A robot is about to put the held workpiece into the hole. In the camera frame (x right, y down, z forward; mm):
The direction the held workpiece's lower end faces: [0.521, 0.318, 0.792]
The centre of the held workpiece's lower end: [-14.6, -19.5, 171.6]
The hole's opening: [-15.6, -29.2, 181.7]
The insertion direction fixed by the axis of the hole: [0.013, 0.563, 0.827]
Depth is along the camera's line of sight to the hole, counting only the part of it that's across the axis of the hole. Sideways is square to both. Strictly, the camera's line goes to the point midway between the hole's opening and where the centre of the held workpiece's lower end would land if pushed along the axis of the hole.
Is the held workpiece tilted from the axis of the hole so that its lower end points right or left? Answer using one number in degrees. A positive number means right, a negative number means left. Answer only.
32.1

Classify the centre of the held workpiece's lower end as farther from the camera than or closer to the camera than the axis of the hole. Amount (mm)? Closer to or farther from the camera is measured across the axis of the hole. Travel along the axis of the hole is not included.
13.7 mm closer

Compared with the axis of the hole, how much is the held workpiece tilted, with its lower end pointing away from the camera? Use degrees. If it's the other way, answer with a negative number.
7.5
